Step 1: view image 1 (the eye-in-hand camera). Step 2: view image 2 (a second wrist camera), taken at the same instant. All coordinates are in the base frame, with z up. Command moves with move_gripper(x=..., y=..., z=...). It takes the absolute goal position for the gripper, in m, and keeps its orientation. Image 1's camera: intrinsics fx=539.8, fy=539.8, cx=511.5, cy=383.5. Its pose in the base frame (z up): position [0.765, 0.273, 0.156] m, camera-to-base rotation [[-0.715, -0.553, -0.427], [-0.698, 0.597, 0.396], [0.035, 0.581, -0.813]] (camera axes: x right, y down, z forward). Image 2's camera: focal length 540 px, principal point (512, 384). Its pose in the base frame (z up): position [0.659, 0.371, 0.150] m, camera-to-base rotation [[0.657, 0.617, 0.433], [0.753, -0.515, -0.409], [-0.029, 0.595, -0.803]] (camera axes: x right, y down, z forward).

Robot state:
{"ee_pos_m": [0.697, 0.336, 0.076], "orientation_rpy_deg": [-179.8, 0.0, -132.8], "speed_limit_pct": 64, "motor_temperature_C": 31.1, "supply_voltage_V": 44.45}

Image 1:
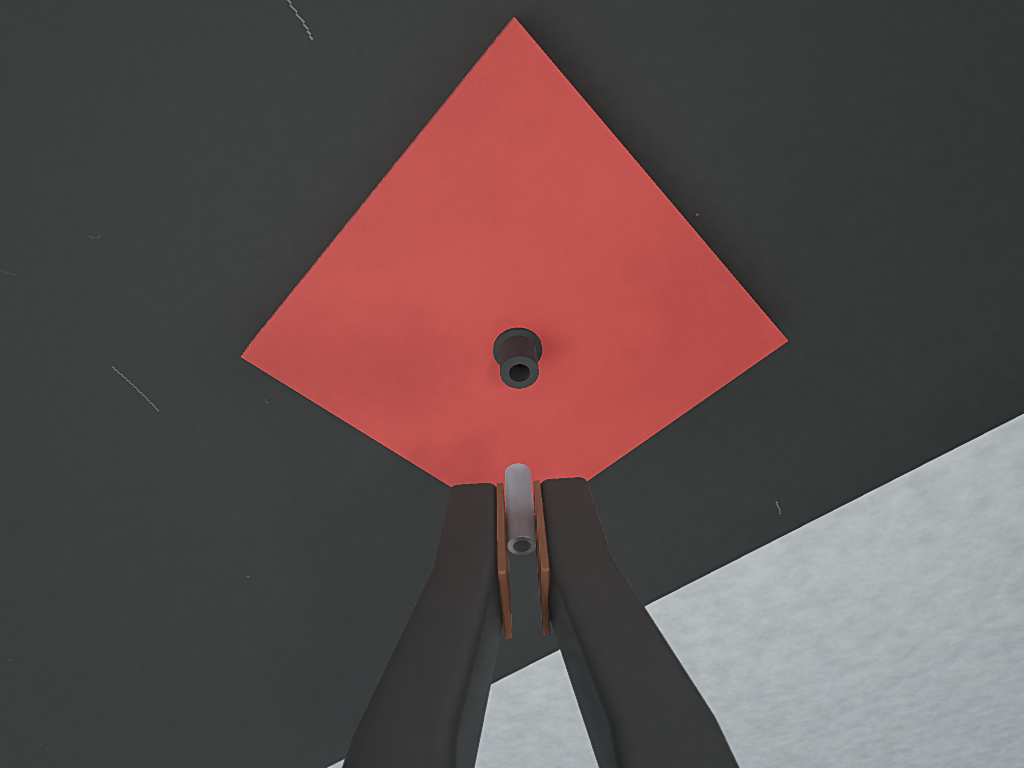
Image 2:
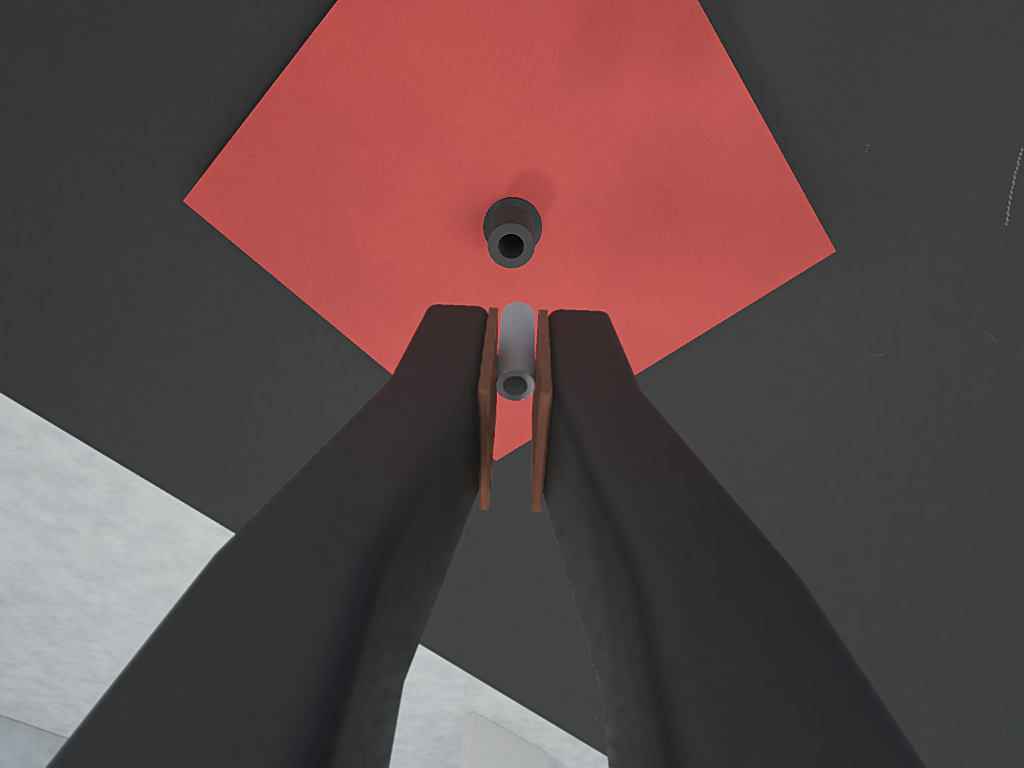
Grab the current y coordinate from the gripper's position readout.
0.336

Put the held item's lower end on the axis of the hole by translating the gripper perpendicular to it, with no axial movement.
move_gripper(x=0.697, y=0.333, z=0.076)
